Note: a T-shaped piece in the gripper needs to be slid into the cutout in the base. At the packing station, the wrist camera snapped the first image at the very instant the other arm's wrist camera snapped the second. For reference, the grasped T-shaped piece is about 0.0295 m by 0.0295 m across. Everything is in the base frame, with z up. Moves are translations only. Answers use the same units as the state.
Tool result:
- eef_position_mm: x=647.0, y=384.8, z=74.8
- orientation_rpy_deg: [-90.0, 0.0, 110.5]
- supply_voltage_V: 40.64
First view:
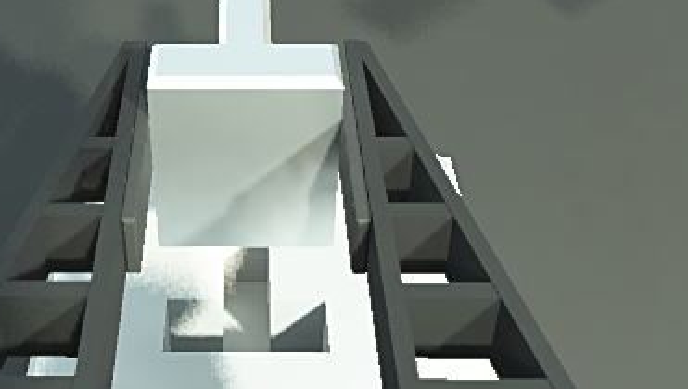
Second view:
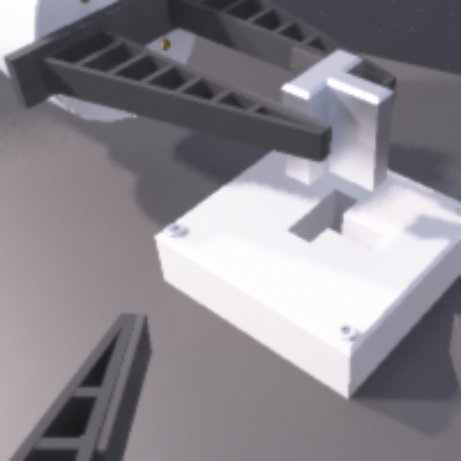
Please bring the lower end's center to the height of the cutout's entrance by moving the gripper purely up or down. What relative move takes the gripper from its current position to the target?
x=0.0, y=0.0, z=-25.6
